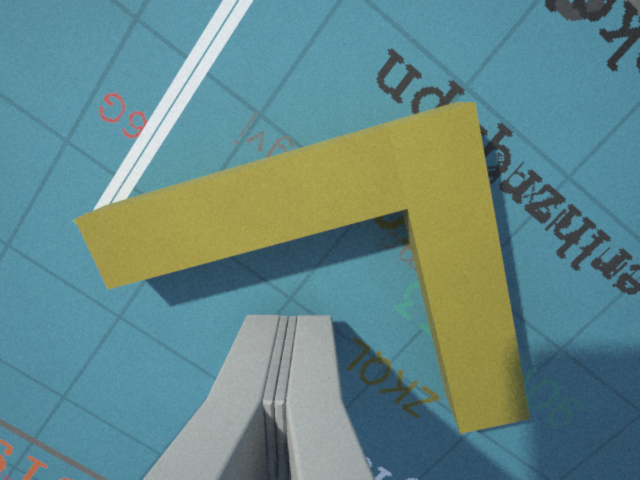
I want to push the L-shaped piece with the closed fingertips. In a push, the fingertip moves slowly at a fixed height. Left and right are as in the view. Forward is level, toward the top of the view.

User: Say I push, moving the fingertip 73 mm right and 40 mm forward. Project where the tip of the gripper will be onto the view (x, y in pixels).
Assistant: [622, 195]

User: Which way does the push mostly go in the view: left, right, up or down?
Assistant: right

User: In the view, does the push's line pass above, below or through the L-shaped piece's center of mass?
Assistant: Below it

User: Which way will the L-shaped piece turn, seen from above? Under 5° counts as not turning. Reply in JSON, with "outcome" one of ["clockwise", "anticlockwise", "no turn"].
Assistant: {"outcome": "anticlockwise"}
